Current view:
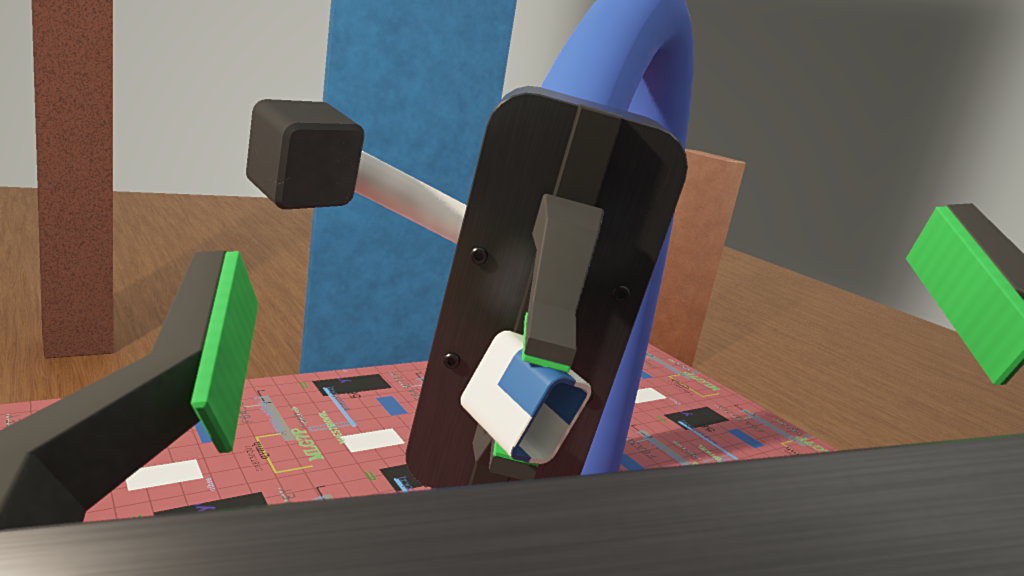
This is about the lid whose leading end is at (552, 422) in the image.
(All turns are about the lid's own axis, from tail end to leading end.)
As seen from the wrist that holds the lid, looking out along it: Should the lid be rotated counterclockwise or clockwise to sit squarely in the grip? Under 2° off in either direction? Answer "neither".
Clockwise
